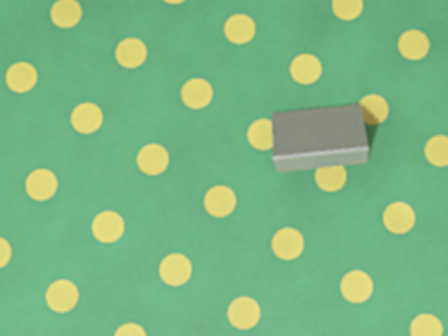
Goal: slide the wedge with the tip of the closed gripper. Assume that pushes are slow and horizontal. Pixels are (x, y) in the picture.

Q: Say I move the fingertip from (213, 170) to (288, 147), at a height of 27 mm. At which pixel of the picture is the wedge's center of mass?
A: (319, 142)

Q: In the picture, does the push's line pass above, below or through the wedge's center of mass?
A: Through it

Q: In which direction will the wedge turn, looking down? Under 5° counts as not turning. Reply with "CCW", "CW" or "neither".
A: neither
